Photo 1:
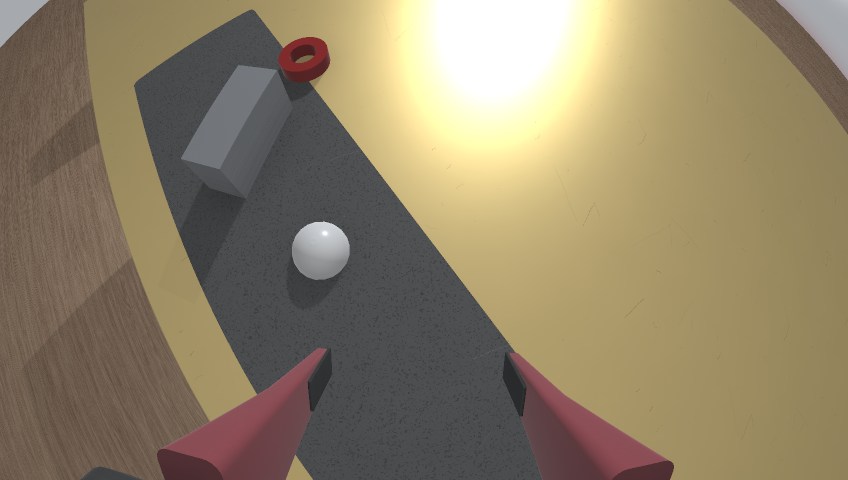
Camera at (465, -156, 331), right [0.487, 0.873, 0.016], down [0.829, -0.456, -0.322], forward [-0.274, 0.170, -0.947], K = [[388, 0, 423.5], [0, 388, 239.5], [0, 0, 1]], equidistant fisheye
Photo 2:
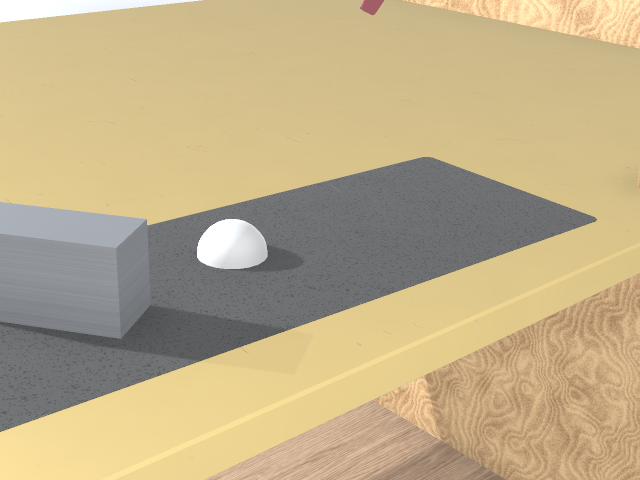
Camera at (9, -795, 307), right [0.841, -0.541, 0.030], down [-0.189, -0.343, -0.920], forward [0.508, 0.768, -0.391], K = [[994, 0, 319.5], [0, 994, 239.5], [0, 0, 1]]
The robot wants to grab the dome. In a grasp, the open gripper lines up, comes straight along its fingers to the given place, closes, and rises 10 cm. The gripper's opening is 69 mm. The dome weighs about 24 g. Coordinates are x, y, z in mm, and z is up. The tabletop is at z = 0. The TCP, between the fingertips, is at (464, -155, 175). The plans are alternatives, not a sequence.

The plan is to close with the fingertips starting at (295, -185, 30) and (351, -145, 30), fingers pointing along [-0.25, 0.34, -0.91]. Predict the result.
The fingers miss it, and close on air.

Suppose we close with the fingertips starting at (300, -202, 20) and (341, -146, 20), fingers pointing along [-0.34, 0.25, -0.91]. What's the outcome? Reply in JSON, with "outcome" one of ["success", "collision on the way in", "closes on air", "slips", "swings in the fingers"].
{"outcome": "slips"}

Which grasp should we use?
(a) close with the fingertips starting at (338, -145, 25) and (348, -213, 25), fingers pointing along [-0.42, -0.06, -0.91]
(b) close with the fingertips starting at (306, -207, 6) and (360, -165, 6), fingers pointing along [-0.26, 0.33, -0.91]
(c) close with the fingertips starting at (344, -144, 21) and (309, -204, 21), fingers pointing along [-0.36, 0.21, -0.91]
(b)

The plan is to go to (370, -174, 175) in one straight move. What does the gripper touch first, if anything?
Nothing

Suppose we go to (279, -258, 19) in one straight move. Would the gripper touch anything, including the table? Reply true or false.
false

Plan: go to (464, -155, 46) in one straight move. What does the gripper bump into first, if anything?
Nothing
